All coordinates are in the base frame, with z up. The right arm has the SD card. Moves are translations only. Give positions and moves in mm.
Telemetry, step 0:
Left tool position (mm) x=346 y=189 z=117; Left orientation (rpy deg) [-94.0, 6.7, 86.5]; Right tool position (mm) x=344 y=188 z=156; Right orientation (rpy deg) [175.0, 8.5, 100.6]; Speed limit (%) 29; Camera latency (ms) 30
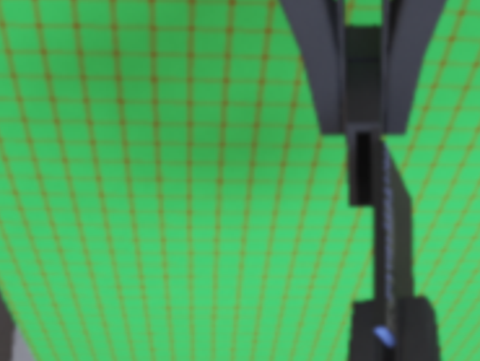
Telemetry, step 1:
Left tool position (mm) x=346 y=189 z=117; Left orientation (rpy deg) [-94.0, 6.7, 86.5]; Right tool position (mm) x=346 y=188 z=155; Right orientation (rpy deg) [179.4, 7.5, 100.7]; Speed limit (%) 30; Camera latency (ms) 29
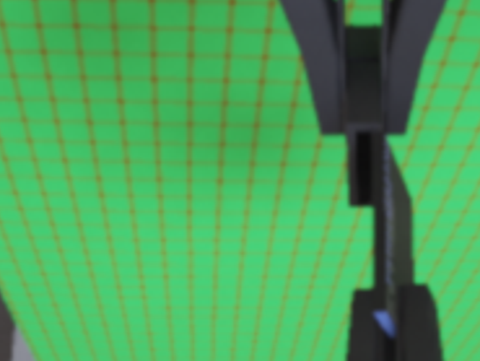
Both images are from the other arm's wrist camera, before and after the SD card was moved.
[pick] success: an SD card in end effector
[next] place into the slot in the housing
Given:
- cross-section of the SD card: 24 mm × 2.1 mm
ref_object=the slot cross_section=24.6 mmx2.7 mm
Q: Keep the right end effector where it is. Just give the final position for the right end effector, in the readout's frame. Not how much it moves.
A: x=346 y=188 z=155
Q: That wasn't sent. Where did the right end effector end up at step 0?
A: x=344 y=188 z=156
